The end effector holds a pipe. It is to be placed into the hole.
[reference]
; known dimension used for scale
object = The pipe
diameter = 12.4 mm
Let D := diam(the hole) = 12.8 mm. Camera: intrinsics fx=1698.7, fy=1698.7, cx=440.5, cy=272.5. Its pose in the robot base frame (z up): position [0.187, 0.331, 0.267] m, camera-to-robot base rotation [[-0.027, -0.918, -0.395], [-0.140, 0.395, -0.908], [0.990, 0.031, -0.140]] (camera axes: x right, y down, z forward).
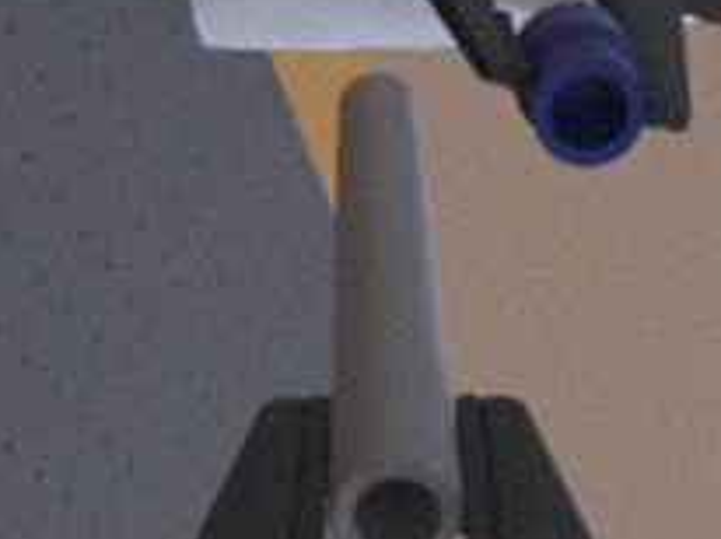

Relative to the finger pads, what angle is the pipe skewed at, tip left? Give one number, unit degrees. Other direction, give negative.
1

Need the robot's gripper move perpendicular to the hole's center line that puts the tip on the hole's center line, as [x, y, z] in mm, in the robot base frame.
[-1.9, -5.9, 32.9]

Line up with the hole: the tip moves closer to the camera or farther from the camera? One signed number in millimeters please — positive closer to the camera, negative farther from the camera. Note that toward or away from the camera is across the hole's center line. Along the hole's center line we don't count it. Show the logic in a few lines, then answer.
Tip at [377, 110], hole at [589, 113]
Gap along the axis ≈ 0.2 mm
Pushed straight in, it lands at [377, 109]
Its miss has a component of 44.6 px closer to the camera
Scale that way ≈ 6.05 px/mm
Offset = 44.6 / 6.05 = 7.4 mm
Final answer: -7.4

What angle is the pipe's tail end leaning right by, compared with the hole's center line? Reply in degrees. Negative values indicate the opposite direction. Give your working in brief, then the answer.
Tip at [377, 110]
50 mm back along its center line: [382, 227]
If it were straight, that would be at [378, 227]
The difference has a component of 4.7 px right
At about 7.67 px/mm, that's 4.7 / 7.67 = 0.6 mm
Its tail end leans asin(0.6 / 50) = 1° that way, so its tip points left
Final answer: 1

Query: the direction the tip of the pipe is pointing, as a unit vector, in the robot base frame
[0.00, -0.98, -0.19]

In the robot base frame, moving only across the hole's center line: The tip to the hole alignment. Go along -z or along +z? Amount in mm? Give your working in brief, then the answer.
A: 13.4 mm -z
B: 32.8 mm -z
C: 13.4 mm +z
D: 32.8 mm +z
Move right ≈ 32.6 mm, along [0.17, -0.17, 0.97]
Move farther from the camera ≈ 7.4 mm, along [-0.99, -0.03, 0.16]
z: 32.6 × 0.97 + 7.4 × 0.16 = 32.8 mm
Final answer: D

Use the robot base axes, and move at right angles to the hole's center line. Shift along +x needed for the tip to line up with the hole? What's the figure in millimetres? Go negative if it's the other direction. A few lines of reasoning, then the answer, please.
Move right ≈ 32.6 mm, along [0.17, -0.17, 0.97]
Move farther from the camera ≈ 7.4 mm, along [-0.99, -0.03, 0.16]
x: 32.6 × 0.17 + 7.4 × -0.99 = -1.8 mm
Final answer: -1.8
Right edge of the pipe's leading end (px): [415, 102]
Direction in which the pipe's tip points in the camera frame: [-0.05, -0.39, 0.92]
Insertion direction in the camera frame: [-0.04, -0.39, 0.92]
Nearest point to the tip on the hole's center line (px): [589, 113]
